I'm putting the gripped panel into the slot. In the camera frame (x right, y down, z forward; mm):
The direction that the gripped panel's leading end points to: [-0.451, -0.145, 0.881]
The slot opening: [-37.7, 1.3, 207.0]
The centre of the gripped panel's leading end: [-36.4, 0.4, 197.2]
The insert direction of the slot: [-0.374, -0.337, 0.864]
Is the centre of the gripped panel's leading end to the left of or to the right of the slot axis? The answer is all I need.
Left

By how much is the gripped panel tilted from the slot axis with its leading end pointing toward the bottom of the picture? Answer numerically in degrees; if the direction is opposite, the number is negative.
11

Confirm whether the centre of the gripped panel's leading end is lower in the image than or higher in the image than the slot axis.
Higher

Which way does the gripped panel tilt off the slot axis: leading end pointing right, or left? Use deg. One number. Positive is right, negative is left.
-5
